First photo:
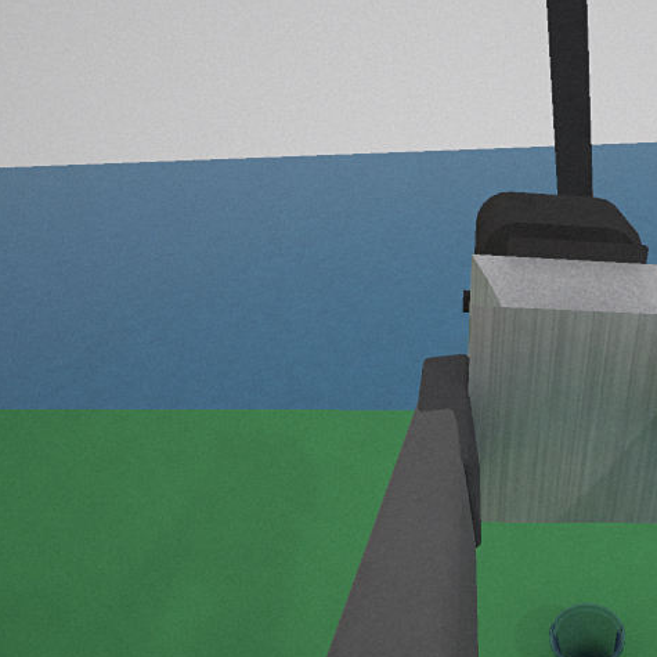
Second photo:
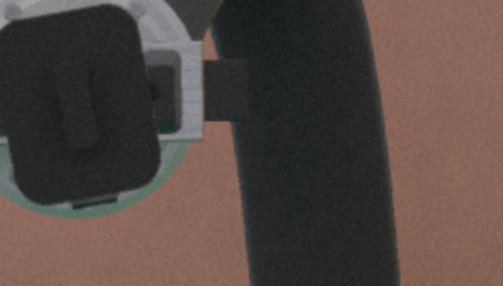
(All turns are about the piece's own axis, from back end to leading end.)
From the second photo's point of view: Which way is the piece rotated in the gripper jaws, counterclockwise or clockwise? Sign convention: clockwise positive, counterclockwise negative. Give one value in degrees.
-9
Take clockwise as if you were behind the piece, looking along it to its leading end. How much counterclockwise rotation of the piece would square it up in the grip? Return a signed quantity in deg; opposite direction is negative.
9
